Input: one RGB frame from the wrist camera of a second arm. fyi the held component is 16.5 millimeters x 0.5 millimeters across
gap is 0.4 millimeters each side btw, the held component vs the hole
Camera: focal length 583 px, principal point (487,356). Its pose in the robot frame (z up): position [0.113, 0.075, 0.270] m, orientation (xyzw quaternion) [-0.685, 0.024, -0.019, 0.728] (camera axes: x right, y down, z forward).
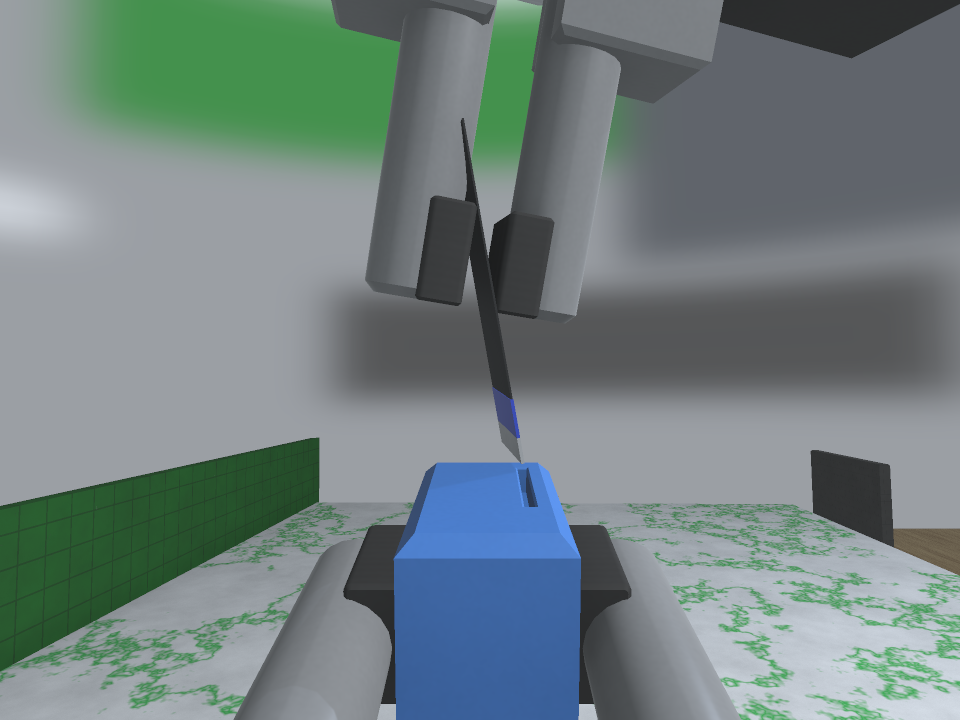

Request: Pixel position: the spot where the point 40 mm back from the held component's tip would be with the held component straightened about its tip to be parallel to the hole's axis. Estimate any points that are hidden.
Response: (513,205)
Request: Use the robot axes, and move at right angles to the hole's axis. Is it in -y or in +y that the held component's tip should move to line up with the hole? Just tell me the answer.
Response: -y
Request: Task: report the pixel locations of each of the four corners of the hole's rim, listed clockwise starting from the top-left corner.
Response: (517,467), (526,467), (535,506), (524,506)
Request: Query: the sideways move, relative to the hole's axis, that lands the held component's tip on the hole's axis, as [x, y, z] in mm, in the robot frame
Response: [0.3, -15.2, -2.3]
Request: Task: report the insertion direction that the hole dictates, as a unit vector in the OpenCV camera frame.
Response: [0.00, 1.00, 0.09]
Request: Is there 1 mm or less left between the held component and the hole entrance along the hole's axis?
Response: yes
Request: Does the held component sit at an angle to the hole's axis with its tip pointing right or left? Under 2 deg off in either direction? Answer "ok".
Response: right
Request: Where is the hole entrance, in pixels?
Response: (525,484)
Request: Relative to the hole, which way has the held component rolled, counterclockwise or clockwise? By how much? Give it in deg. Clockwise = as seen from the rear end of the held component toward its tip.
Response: counterclockwise, 9 deg
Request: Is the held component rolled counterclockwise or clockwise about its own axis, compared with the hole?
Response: counterclockwise
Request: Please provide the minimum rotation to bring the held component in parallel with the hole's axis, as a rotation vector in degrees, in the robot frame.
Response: [1, 10, 1]
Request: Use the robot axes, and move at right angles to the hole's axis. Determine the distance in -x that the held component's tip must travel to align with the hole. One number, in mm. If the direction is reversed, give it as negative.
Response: -0.3
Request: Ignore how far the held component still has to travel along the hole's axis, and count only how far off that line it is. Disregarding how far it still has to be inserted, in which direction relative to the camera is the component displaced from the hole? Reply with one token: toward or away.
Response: away
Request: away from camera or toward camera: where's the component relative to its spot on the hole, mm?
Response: away from camera, 15.2 mm
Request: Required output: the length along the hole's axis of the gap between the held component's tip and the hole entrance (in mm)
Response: 0.8 mm
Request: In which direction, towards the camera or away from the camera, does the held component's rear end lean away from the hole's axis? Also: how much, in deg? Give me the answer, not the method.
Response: towards, 1 deg
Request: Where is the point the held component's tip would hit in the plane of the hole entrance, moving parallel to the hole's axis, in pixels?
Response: (512,456)
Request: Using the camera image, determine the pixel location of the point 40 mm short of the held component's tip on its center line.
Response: (469,208)
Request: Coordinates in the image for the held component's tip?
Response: (512,451)
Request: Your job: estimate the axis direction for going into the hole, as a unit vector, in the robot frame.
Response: [0.00, 0.15, -0.99]
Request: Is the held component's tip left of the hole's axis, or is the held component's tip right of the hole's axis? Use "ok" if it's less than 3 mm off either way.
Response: ok
